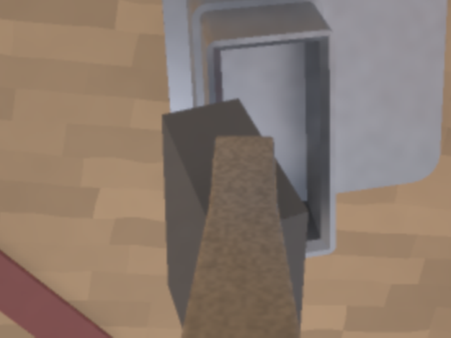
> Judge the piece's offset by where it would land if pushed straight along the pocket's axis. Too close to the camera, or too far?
Too far.

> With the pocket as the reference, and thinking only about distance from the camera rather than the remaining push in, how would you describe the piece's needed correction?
Closer to the camera

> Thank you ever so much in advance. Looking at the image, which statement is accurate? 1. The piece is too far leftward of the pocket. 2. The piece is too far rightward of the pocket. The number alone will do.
1

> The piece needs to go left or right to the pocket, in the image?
Right

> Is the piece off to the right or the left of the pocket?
It's off to the left.

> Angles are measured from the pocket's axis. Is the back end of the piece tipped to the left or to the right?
right

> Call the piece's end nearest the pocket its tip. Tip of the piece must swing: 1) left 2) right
2

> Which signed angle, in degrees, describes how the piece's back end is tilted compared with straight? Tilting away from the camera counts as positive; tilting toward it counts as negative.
+10°
